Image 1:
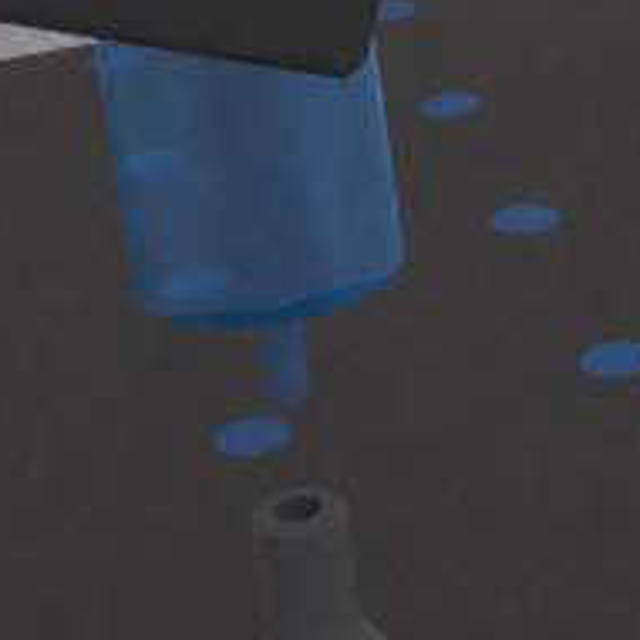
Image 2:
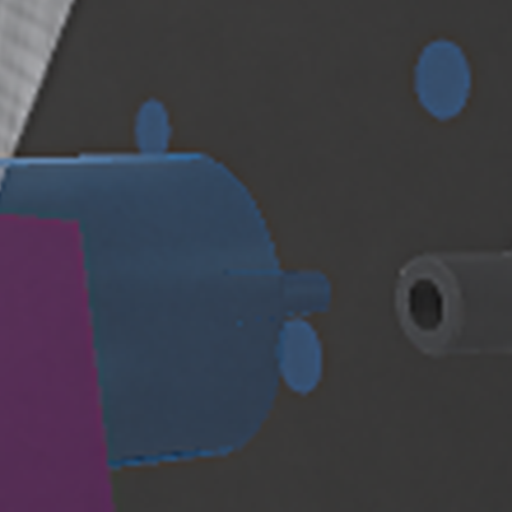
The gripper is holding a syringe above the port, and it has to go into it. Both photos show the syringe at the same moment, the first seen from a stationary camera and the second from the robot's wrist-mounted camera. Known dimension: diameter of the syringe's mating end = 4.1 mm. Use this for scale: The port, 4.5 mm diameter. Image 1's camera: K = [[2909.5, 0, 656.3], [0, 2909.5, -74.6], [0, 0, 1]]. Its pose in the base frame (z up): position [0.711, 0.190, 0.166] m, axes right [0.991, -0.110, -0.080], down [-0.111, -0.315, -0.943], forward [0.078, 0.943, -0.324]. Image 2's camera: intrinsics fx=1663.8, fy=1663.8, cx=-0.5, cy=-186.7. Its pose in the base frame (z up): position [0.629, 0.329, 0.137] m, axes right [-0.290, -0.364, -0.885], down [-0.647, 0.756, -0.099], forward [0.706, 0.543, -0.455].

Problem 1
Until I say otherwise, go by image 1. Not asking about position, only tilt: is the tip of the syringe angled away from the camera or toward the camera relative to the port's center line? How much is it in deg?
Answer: 1 degree toward

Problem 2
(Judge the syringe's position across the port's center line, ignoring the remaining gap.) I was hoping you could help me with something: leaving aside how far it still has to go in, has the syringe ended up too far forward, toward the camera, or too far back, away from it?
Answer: forward

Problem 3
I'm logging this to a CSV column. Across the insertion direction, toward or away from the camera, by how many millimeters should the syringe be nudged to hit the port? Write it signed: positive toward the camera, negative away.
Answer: -1.5
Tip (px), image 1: (290, 395)
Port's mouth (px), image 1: (298, 508)
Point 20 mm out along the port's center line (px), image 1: (271, 312)
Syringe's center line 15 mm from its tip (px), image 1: (266, 242)
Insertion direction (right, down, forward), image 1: [0.08, 0.94, 0.32]
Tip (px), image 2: (319, 291)
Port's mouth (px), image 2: (425, 304)
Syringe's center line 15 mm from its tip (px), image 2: (171, 302)
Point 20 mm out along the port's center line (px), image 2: (241, 313)
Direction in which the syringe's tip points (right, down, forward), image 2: [0.89, 0.07, 0.46]
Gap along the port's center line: 12.3 mm
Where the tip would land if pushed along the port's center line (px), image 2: (429, 287)
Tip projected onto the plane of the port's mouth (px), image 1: (306, 515)

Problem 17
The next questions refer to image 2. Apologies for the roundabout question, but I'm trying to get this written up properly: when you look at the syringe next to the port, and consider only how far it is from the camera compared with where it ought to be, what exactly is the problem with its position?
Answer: It's too close to the camera

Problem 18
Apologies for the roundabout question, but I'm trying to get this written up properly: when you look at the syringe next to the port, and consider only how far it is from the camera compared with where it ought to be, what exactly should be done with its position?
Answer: Move it farther from the camera
